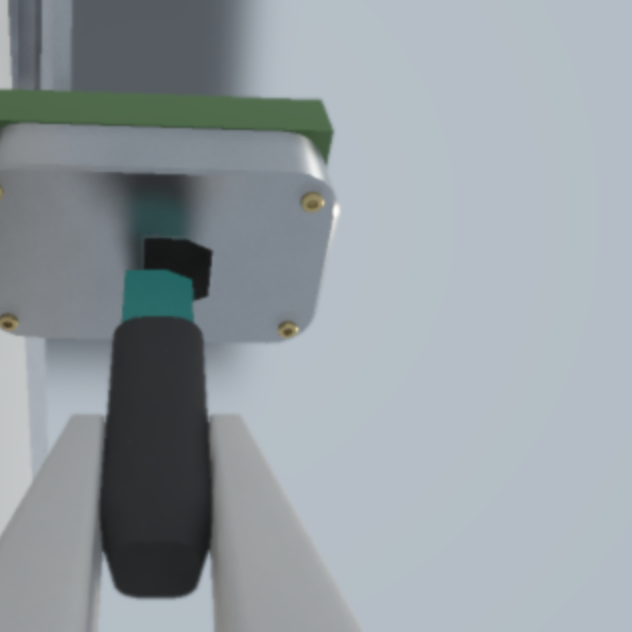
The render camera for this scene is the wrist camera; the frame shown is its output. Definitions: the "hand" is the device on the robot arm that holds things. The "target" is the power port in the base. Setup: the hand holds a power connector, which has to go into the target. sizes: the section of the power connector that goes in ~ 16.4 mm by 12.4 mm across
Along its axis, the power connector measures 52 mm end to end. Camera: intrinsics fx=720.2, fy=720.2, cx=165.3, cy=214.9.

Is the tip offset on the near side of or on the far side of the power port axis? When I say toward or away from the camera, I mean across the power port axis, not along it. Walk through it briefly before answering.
Tip at [158, 301], power port at [177, 273]
Gap along the axis ≈ 4.8 mm
Pushed straight in, it lands at [159, 285]
Its miss has a component of 11.9 px to the far side
Scale that way ≈ 3.87 px/mm
Offset = 11.9 / 3.87 = 3.1 mm
Final answer: Far side
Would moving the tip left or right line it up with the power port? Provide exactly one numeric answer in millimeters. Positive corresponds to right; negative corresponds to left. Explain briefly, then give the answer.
Tip at [158, 301], power port at [177, 273]
Gap along the axis ≈ 4.8 mm
Pushed straight in, it lands at [159, 285]
Its miss has a component of 18.2 px left
Scale that way ≈ 5.11 px/mm
Offset = 18.2 / 5.11 = 3.6 mm
Final answer: +3.6
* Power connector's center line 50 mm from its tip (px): [155, 554]
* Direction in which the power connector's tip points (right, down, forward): [0.00, -0.59, 0.81]
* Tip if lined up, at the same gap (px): [177, 289]
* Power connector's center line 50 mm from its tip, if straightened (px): [156, 554]
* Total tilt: 0°
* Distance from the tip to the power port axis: 4.7 mm
